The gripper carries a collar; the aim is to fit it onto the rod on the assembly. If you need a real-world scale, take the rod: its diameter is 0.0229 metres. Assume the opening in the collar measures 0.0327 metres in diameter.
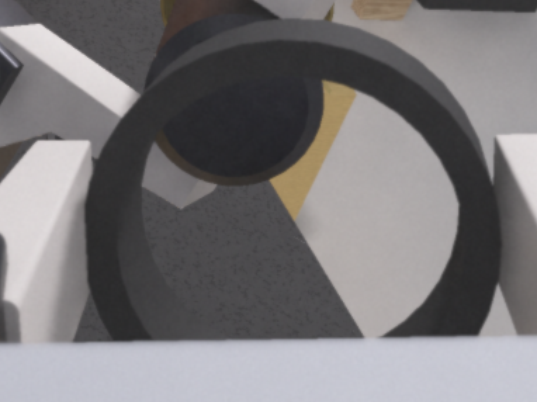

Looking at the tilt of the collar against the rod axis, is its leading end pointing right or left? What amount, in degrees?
5° right
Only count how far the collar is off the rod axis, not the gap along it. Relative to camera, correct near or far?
Near
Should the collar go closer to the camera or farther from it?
Closer
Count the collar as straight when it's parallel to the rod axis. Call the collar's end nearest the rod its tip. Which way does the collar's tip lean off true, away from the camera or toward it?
Away
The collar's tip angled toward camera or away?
away
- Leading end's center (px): [298, 206]
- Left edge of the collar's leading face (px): [109, 191]
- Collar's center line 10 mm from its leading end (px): [290, 240]
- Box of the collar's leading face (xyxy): [109, 17, 491, 385]
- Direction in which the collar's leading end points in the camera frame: [0.07, -0.19, 0.98]
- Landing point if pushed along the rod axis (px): [296, 117]
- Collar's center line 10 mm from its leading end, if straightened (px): [299, 246]
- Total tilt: 6°
